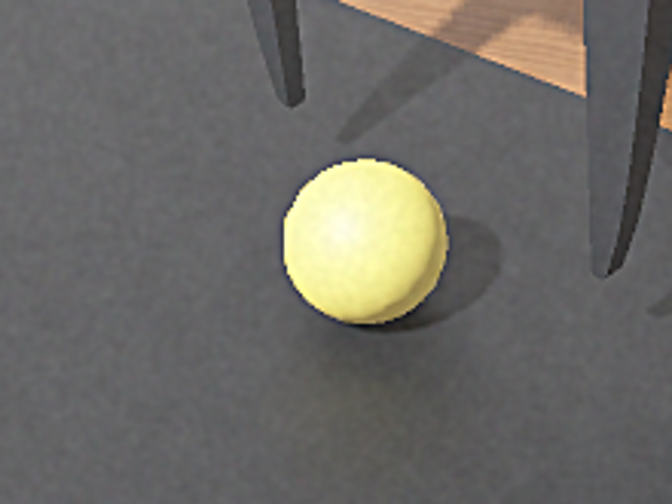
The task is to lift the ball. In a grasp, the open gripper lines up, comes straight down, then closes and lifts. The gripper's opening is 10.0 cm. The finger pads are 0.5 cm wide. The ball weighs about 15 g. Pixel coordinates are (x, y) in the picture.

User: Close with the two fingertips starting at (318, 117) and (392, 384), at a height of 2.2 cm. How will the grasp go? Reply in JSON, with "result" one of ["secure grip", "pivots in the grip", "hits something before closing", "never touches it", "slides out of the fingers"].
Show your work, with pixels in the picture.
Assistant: Way in: clear.
The fingers overlap it by 1.4 cm from their tips.
Width at the pads: 3.4 cm
Once gripped, the pads press on it about 15° from head-on.
Weight: about 15 g
Center of mass: (365, 242), 0.3 cm horizontally from the middle of where it's gripped
The pads can hold that.
Answer: {"result": "secure grip"}
